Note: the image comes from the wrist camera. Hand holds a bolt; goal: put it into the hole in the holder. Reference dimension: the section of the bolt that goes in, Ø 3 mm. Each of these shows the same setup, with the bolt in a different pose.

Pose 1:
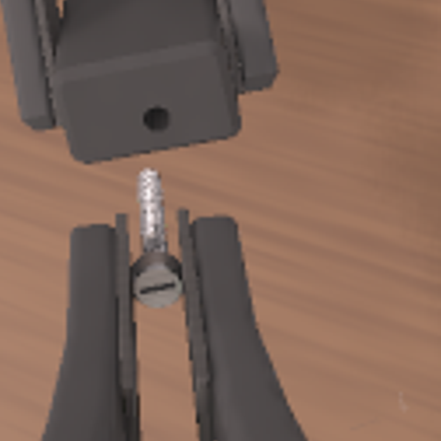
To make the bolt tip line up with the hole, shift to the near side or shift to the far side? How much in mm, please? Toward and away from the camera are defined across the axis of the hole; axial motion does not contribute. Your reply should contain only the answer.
near side, 1 mm
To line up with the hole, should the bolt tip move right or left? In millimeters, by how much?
right, 1 mm
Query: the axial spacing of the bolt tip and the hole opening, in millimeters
11 mm

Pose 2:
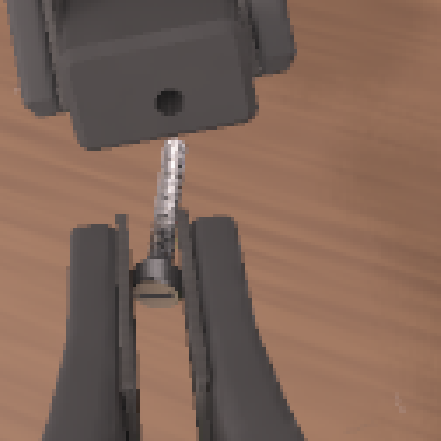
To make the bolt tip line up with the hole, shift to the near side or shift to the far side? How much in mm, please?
near side, 3 mm
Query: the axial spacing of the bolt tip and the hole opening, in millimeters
6 mm

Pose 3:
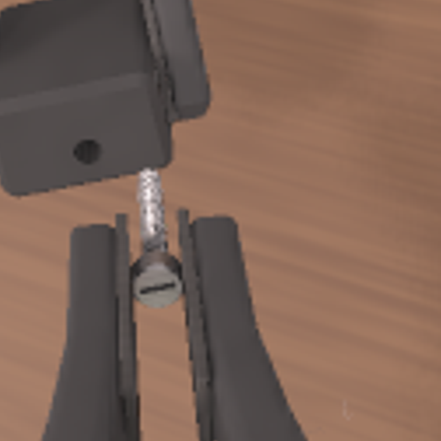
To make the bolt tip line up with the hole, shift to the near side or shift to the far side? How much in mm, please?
far side, 1 mm
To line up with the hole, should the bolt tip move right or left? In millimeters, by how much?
left, 8 mm
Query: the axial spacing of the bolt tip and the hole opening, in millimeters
8 mm

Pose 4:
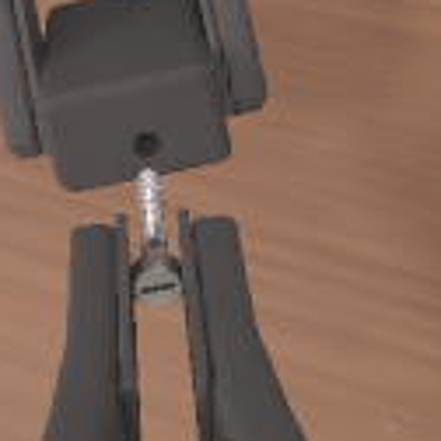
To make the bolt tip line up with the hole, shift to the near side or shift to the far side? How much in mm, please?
0 mm
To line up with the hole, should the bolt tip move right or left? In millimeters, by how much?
0 mm
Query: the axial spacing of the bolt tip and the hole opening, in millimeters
8 mm

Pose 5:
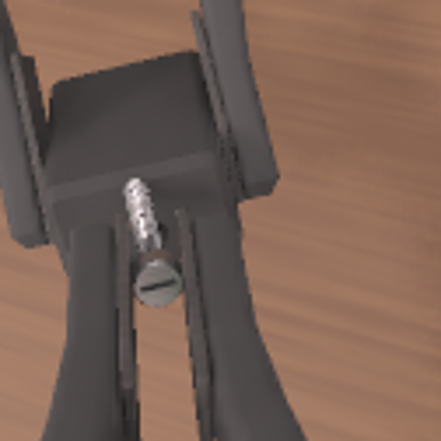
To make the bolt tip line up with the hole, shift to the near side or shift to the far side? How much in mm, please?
far side, 7 mm
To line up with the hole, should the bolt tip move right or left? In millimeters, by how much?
right, 2 mm
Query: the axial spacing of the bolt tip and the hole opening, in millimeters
0 mm

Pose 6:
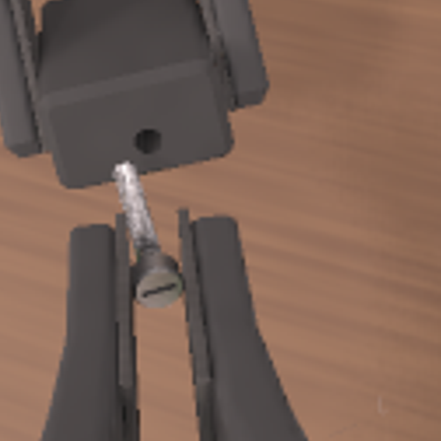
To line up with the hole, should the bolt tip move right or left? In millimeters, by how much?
right, 3 mm
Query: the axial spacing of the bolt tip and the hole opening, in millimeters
7 mm

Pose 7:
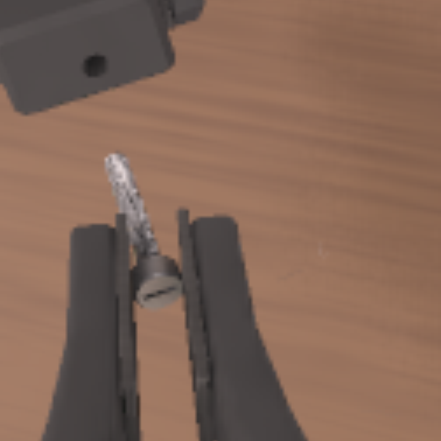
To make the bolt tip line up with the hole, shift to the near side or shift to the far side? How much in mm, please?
near side, 1 mm
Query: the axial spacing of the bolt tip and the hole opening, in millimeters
18 mm
